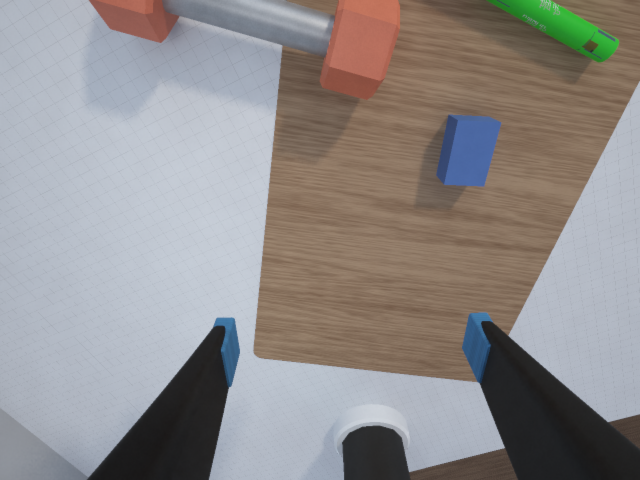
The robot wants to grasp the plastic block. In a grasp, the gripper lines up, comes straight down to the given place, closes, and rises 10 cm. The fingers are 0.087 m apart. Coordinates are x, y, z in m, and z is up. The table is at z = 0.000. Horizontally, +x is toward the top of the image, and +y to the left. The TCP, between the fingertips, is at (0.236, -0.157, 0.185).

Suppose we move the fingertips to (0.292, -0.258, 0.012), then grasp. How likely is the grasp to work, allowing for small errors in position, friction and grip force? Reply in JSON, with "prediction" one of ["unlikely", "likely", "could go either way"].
{"prediction": "unlikely"}

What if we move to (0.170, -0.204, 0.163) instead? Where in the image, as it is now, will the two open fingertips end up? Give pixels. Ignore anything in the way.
(349, 400) and (518, 397)

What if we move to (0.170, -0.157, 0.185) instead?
(252, 441) and (439, 439)

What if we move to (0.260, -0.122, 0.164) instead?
(154, 251) and (370, 247)

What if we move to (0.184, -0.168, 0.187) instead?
(273, 425) and (469, 421)
